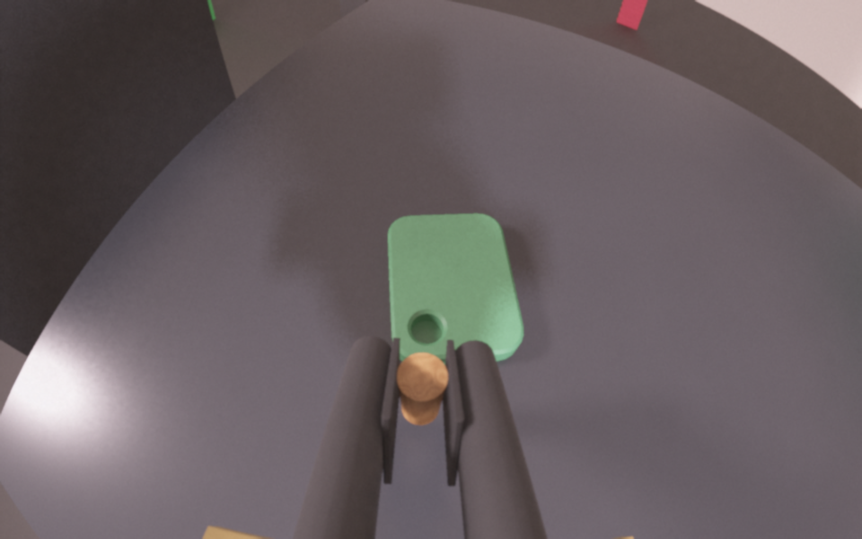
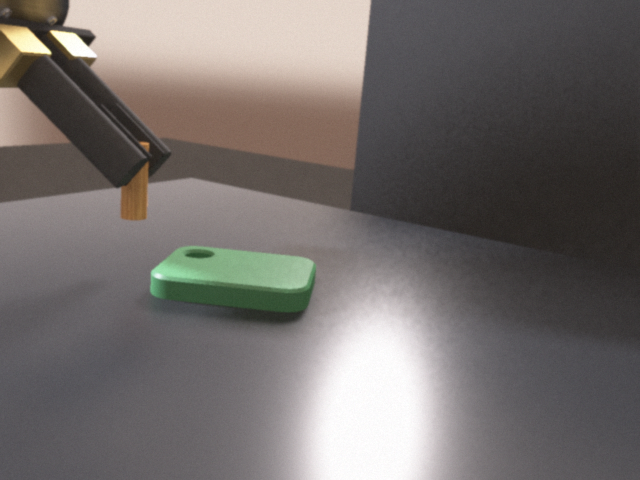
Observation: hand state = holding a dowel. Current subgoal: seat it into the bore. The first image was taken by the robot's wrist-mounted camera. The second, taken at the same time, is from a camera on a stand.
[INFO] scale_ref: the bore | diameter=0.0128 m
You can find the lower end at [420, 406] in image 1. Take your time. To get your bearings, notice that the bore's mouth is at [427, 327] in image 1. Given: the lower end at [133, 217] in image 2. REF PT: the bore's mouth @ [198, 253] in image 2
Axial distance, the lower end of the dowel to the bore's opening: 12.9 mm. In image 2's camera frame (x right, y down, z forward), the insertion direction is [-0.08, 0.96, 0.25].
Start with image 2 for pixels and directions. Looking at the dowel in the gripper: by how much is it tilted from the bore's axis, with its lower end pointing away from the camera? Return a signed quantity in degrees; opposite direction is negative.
0
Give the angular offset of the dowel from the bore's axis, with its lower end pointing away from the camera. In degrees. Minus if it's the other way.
0
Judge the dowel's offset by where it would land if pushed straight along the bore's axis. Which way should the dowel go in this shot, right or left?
It should go right.
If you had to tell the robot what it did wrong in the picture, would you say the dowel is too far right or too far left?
I'd say it's too far left.
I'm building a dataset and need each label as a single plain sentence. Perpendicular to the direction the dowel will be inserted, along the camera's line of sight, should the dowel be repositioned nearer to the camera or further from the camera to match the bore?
It should be repositioned nearer to the camera.
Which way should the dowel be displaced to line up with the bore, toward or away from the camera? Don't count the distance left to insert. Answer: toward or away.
toward
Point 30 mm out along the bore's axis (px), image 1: [430, 290]
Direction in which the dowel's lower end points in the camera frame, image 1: [-0.05, 0.52, 0.85]
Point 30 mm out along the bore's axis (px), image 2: [200, 191]
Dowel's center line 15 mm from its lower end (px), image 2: [134, 186]
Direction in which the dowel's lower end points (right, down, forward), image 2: [-0.09, 0.97, 0.24]
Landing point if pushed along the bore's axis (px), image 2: [133, 243]
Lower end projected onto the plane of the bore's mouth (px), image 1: [419, 414]
